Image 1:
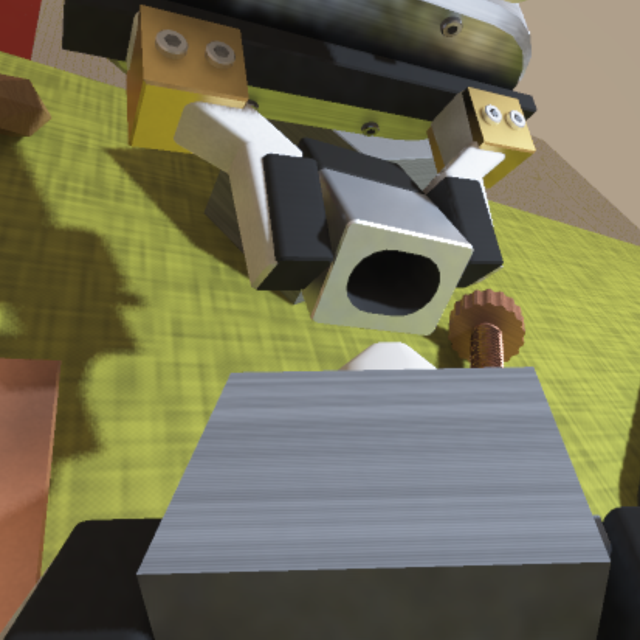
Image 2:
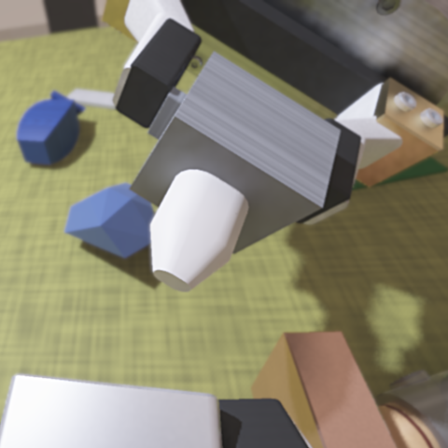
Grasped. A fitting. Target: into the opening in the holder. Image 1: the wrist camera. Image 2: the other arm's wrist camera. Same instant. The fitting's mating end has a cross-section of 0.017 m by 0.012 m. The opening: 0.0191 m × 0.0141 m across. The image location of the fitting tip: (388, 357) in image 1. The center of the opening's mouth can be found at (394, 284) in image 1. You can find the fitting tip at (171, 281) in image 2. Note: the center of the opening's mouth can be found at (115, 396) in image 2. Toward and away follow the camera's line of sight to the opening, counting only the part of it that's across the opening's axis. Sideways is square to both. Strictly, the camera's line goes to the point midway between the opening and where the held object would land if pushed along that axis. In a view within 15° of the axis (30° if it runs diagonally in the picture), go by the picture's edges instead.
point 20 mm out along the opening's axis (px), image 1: (436, 353)
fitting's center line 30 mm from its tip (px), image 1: (384, 526)
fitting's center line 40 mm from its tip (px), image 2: (233, 144)
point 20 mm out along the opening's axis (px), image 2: (125, 279)
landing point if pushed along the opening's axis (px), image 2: (172, 403)
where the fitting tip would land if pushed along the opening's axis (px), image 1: (351, 282)
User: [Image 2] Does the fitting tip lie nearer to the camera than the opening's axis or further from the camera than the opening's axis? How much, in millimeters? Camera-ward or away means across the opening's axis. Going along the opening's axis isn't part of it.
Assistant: further, 1.0 mm
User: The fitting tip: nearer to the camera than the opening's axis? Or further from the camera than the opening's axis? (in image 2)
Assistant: further
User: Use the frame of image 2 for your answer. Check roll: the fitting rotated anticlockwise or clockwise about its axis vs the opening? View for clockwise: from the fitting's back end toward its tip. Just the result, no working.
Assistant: anticlockwise
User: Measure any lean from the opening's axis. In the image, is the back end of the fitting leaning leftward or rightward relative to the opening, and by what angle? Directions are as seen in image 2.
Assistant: Rightward, 21°
